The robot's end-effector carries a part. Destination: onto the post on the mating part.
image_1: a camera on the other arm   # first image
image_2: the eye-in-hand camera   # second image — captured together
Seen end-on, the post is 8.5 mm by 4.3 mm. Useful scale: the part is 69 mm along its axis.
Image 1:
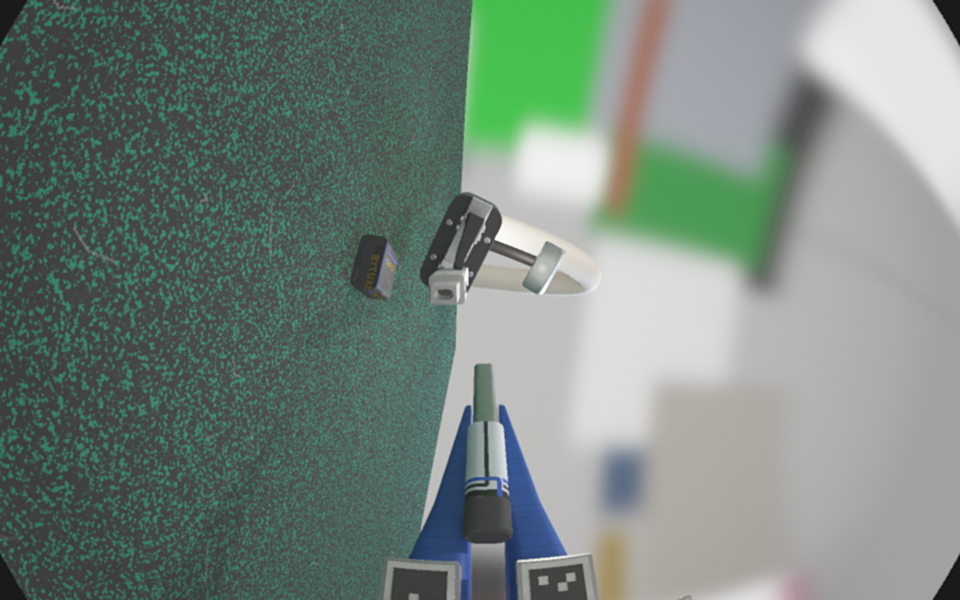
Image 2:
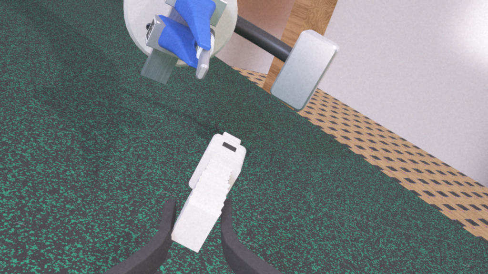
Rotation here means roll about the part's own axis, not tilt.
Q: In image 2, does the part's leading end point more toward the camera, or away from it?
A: away

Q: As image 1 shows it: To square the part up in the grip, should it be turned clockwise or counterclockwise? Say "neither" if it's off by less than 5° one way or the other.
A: clockwise

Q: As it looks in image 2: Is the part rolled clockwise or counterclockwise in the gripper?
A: clockwise

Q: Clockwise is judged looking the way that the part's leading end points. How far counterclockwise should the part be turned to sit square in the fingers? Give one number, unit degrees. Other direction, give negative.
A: +27

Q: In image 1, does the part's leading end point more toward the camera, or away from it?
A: toward
